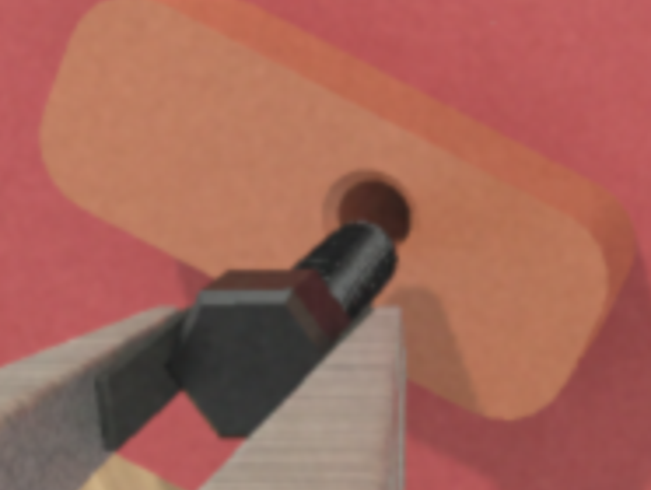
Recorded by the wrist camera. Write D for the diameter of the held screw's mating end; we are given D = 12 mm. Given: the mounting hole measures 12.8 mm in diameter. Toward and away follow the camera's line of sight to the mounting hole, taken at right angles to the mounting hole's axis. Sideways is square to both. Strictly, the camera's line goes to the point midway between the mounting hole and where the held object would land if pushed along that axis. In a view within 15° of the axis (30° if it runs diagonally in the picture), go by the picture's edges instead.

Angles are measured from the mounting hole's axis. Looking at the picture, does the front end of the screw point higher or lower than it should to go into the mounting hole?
higher
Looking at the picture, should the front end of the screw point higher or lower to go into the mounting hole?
lower
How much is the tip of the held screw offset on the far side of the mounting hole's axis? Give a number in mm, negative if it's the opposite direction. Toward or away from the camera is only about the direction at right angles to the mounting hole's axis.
-0.9
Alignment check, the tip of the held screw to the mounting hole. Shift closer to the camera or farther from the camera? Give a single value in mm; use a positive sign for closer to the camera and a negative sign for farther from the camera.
-0.9
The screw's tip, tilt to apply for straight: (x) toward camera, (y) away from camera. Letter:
x
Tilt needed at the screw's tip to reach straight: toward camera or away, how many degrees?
Toward, 4°
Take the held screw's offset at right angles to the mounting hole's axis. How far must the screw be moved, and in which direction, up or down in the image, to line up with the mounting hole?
4.5 mm up
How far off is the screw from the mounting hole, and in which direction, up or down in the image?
4.5 mm down
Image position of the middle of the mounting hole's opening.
x=370, y=219
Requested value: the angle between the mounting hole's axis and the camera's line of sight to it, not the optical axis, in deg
25 degrees
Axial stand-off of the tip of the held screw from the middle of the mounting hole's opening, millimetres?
11.3 mm
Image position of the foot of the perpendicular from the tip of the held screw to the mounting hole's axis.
x=342, y=233
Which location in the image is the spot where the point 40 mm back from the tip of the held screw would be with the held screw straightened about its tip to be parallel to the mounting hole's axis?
x=233, y=330
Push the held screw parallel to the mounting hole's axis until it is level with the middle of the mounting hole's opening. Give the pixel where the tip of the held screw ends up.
x=388, y=241
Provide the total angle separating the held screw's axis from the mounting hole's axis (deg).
7 degrees
